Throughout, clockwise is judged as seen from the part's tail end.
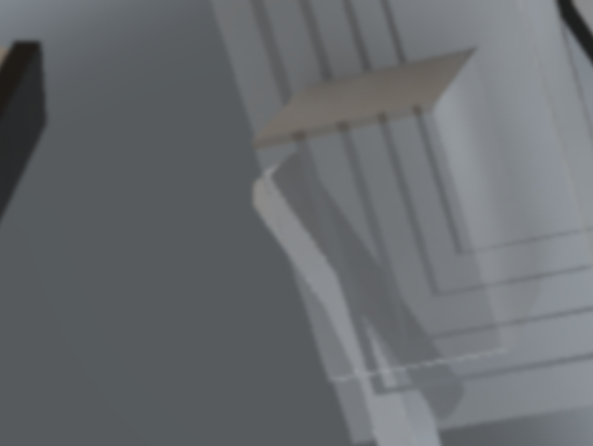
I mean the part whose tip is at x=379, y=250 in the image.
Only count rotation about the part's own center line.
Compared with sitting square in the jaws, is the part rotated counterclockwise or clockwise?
counterclockwise

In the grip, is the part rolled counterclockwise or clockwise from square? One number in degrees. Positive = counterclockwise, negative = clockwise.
18.9
